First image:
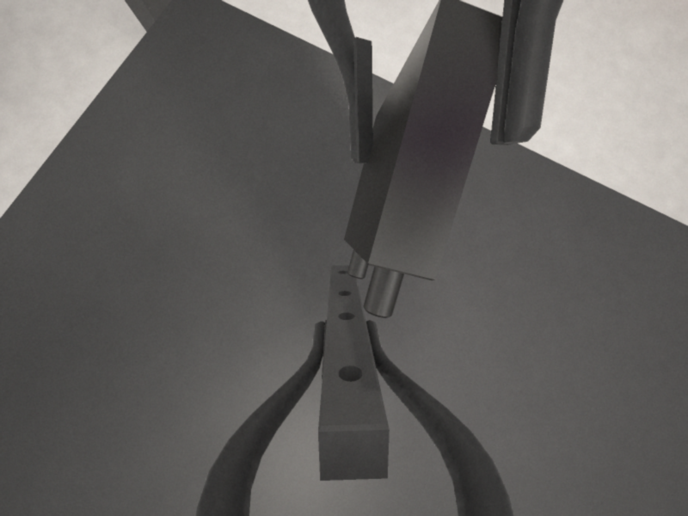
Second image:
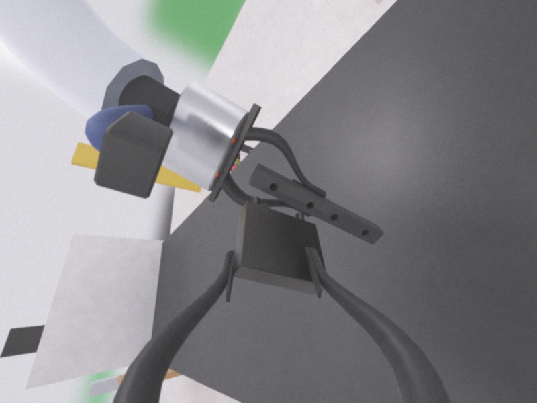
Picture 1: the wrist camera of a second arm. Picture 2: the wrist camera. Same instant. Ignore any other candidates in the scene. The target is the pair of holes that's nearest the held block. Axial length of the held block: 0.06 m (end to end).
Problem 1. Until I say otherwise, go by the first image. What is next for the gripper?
Swing the held block's back end 15 deg left and 7 deg towards the camera, pivoting on its leading end. Turn it 3 deg clockwise, as seen from its back end. Move the held block 5.3 mm left and 14.3 mm away from the camera. Then guide it straight in.

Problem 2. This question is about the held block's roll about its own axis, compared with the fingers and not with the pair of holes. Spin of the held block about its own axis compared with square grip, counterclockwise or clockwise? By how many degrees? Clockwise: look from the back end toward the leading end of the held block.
Clockwise, 27 deg
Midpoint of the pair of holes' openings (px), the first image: (347, 339)
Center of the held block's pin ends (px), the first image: (363, 290)
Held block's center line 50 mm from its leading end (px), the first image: (410, 120)
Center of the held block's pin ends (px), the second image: (278, 207)
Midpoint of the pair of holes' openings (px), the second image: (292, 196)
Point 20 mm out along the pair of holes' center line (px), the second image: (296, 207)
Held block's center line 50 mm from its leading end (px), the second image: (281, 266)
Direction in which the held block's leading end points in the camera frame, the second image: [-0.01, -0.69, 0.72]
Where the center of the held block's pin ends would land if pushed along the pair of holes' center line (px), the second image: (275, 193)
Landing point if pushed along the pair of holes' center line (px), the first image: (363, 363)

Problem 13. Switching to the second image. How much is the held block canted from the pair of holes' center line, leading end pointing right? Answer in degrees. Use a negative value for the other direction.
6

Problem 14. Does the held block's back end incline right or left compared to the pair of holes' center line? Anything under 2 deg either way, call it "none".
Left
